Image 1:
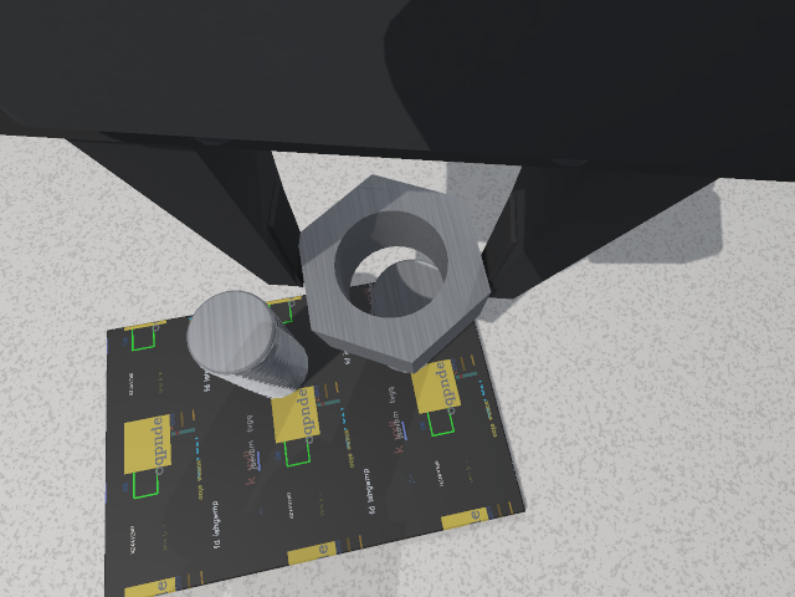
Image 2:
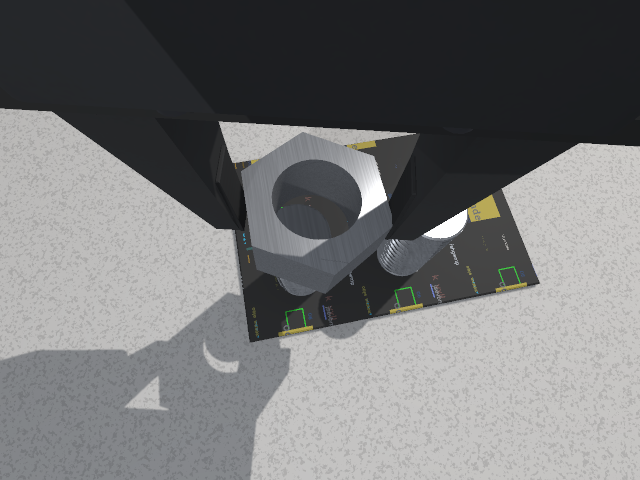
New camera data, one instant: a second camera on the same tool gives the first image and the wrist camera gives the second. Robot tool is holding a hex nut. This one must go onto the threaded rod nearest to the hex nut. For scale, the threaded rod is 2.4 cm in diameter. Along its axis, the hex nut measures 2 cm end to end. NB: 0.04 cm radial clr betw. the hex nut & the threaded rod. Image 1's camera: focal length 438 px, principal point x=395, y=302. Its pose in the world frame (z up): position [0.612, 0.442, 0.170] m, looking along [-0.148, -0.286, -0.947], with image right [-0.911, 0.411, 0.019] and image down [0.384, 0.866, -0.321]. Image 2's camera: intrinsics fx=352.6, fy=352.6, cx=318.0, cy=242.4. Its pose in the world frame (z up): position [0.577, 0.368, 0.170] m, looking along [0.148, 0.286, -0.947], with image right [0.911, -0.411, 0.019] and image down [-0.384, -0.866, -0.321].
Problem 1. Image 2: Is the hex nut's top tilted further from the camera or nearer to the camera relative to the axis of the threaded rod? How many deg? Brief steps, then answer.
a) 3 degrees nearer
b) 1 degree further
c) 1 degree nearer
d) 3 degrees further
Lower end at x=311, y=228
20 mm back along its center line: x=317, y=198
If it were straight, that would be at x=311, y=201
The difference has a component of 3.1 px further from the camera
At about 3.33 px/mm, that's 3.1 / 3.33 = 0.9 mm
Its top leans asin(0.9 / 20) = 3° that way, so its lower end points nearer to the camera
So: d
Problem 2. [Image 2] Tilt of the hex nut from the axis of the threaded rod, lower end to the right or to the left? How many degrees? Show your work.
Lower end at x=311, y=228
20 mm back along its center line: x=317, y=198
If it were straight, that would be at x=311, y=201
The difference has a component of 6.2 px to the right
At about 3.66 px/mm, that's 6.2 / 3.66 = 1.7 mm
Its top leans asin(1.7 / 20) = 5° that way, so its lower end points to the left
So: Left, 5 degrees
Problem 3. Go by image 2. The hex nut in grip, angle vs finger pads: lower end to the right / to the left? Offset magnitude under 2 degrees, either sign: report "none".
Left
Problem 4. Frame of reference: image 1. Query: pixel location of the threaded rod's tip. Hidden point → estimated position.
x=413, y=296
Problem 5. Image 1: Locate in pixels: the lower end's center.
x=396, y=290
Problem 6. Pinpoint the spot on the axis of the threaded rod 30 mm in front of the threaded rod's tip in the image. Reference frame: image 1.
x=422, y=248
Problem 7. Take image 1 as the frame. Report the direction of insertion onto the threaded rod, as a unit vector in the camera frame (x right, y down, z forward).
[-0.02, 0.32, 0.95]
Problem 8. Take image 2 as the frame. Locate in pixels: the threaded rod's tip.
x=297, y=234
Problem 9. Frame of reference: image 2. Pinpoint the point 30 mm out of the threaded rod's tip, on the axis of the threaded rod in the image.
x=292, y=194
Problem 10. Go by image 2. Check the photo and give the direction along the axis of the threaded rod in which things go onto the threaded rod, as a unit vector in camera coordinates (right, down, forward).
[-0.02, 0.32, 0.95]
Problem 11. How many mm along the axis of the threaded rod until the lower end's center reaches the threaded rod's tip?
5.3 mm
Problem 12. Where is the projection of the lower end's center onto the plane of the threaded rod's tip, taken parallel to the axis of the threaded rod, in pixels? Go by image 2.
x=311, y=233
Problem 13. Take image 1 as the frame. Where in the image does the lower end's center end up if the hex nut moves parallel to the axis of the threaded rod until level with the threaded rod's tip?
x=396, y=297
